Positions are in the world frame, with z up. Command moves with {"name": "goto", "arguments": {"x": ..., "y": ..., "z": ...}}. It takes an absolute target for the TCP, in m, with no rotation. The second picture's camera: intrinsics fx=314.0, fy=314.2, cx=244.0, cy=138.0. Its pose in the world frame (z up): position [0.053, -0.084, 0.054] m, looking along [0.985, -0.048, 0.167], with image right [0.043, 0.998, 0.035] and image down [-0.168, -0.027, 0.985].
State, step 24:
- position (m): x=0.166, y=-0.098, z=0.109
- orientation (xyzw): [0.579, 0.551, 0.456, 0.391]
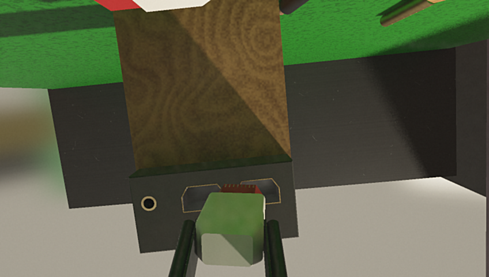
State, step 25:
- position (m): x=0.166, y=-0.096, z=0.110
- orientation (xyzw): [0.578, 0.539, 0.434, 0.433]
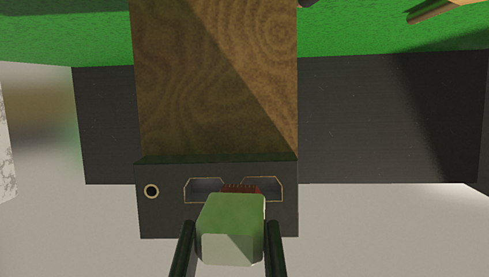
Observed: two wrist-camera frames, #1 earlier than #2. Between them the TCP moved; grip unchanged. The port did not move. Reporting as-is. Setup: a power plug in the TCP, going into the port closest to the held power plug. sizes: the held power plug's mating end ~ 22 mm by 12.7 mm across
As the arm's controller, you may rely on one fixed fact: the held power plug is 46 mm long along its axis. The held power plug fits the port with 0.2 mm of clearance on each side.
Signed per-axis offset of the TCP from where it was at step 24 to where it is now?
x=0.000, y=0.002, z=0.001

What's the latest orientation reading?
[0.578, 0.539, 0.434, 0.433]

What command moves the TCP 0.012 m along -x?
{"name": "goto", "arguments": {"x": 0.154, "y": -0.096, "z": 0.110}}
